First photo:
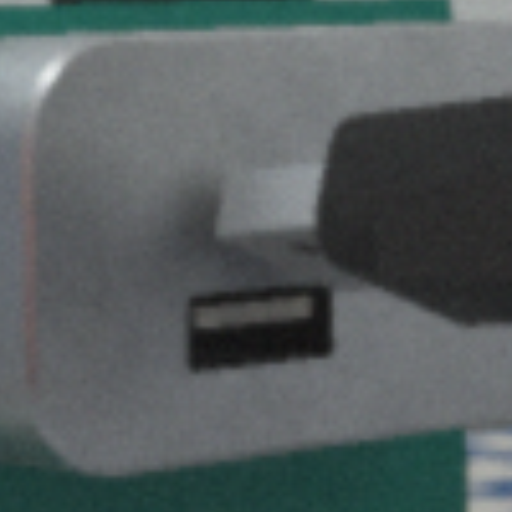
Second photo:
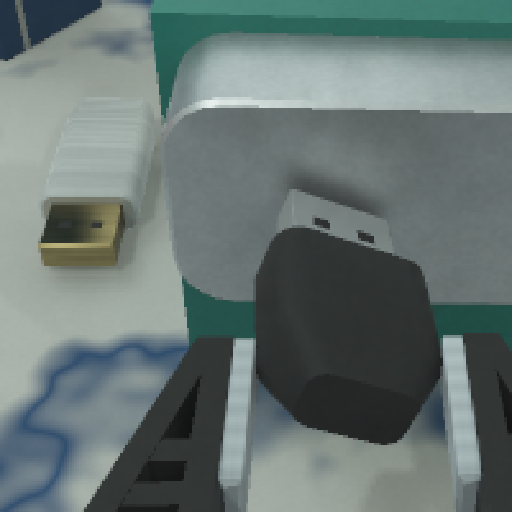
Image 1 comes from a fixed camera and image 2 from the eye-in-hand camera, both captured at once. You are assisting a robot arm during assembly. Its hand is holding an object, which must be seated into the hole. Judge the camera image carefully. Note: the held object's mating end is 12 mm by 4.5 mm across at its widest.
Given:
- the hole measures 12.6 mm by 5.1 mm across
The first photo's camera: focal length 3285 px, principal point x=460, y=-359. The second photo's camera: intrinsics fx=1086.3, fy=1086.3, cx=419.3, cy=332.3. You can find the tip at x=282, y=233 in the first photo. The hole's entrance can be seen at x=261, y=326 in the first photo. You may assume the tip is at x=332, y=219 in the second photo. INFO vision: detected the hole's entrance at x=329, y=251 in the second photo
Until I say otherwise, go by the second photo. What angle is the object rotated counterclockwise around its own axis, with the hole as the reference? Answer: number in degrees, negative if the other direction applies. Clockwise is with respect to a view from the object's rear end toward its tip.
-22.5

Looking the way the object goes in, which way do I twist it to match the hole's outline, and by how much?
Counterclockwise, 22.5°

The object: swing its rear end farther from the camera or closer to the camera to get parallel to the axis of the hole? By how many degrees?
Farther, 4.6°

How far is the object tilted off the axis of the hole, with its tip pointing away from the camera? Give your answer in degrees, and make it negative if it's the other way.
4.6

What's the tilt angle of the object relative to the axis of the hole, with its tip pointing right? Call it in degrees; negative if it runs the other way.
-4.4

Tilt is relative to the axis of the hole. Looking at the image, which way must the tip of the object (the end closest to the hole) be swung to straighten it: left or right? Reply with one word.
right

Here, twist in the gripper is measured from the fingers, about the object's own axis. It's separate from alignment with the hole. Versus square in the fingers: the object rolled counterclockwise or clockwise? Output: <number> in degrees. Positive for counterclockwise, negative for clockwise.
-23.4

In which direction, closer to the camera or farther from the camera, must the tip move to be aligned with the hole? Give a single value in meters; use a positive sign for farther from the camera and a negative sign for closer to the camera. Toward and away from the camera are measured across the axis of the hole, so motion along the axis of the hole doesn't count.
0.006

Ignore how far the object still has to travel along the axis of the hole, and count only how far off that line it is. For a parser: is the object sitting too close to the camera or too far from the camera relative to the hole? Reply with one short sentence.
It is too close to the camera.

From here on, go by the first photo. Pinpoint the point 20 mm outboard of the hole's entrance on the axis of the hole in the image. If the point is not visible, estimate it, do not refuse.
x=458, y=339

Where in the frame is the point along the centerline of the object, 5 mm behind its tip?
x=333, y=228

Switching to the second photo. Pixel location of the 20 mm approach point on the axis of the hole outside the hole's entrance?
x=326, y=366

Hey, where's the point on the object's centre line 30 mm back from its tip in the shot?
x=353, y=389

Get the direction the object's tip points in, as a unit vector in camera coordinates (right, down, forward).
[-0.13, -0.61, 0.78]

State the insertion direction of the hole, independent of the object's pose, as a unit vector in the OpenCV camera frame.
[-0.04, -0.67, 0.74]

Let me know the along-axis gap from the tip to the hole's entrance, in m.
0.002 m

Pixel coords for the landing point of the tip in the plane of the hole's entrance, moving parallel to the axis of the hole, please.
x=333, y=208

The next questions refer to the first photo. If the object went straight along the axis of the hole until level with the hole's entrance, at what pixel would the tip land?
x=263, y=232

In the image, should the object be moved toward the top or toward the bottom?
Bottom

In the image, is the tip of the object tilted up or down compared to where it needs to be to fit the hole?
down

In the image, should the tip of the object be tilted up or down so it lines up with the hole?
up
